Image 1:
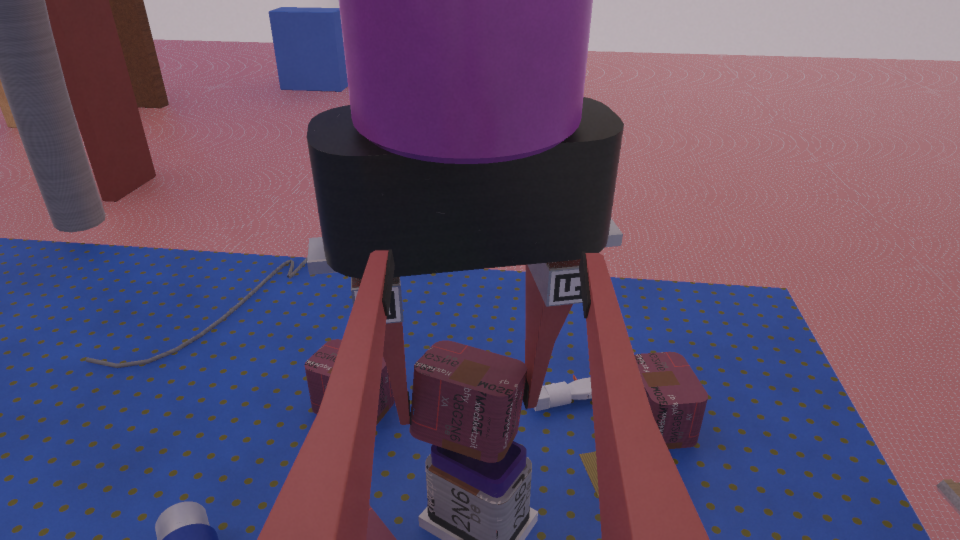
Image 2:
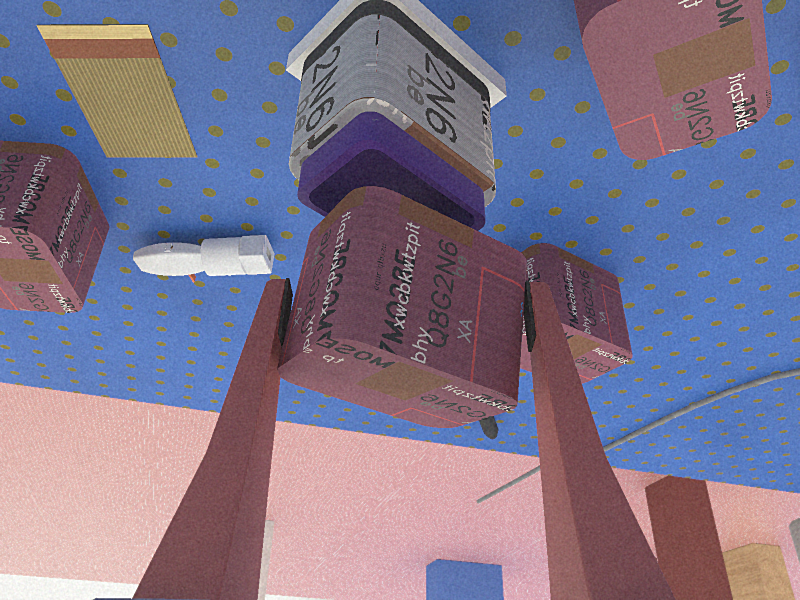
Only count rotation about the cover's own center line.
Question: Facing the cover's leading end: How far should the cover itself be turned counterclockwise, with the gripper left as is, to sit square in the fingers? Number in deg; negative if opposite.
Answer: -31
